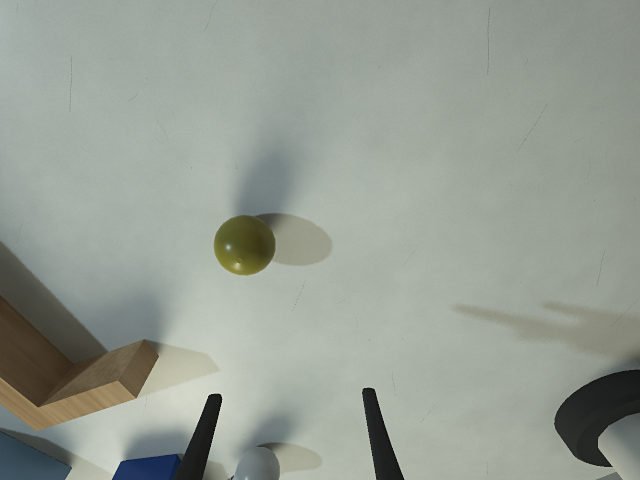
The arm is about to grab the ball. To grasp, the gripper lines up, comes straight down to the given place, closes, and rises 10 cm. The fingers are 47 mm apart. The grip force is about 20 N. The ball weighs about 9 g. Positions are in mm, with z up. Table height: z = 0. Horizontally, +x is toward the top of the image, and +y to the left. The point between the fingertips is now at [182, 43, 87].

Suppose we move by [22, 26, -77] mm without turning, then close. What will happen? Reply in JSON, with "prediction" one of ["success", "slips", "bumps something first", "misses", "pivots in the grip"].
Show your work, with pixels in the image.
Open fingertips: [202, 237] and [293, 234]
Their height above the table: 11 mm
Way in: clear.
The fingers overlap it by 20 mm from their tips.
Width at the pads: 29 mm
Once gripped, the pads press on it head-on.
Weight: about 9 g
Center of mass: [245, 245], 3 mm horizontally from the middle of where it's gripped
The pads can hold that.
Answer: {"prediction": "success"}
